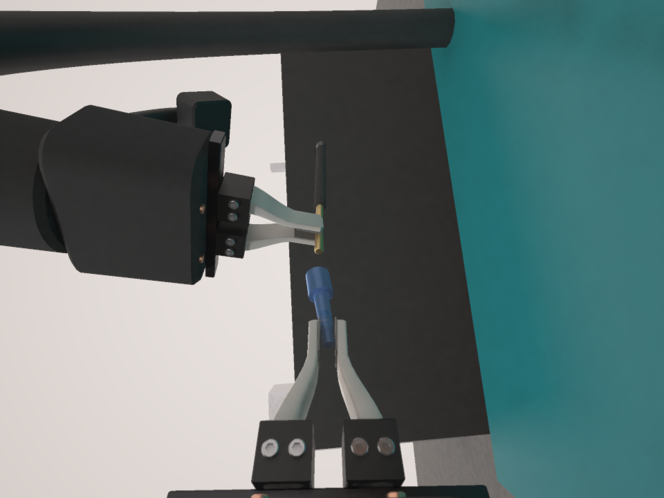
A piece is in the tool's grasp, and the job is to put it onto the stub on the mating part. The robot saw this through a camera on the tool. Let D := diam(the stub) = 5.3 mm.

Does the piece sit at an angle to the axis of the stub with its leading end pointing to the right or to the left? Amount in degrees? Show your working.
Leading end at (317, 274)
30 mm back along its center line: (325, 320)
If it were straight, that would be at (316, 321)
The difference has a component of 9.2 px to the right
At about 2.18 px/mm, that's 9.2 / 2.18 = 4.2 mm
Its back end leans asin(4.2 / 30) = 8° that way, so its leading end points to the left
Answer: 8° left
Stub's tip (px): (318, 251)
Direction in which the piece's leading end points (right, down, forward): [-0.16, -0.64, 0.75]
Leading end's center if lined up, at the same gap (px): (318, 276)
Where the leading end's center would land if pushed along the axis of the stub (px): (317, 250)
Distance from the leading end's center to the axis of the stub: 1.3 mm
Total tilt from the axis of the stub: 8°
